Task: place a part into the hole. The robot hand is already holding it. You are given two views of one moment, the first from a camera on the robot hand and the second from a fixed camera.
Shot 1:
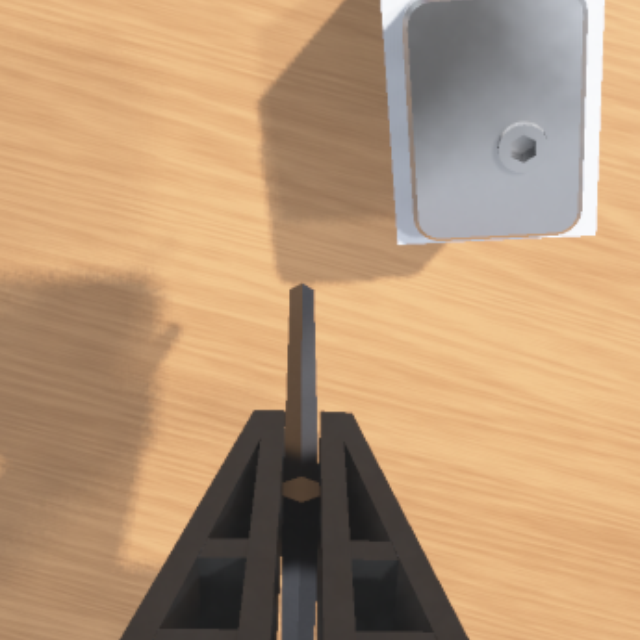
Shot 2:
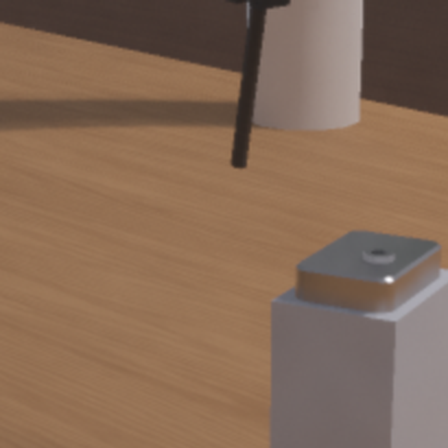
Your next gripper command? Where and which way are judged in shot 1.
Tilt the part's tail end 8° left, pivoting on its tip. Roll it 8° counterclockwise, as seen from its tail end. Shift the part 28 mm right and 16 mm towards the camera. Then push it straight in.
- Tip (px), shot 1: x=301, y=295
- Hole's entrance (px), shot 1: x=523, y=149
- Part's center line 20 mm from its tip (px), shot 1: x=301, y=370
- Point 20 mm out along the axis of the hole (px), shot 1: x=536, y=197
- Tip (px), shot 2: x=238, y=166
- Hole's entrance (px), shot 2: x=379, y=252
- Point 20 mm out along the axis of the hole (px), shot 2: x=382, y=165
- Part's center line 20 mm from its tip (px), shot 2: x=249, y=77
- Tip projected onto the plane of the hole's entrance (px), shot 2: x=238, y=248
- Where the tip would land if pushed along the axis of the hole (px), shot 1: x=319, y=241
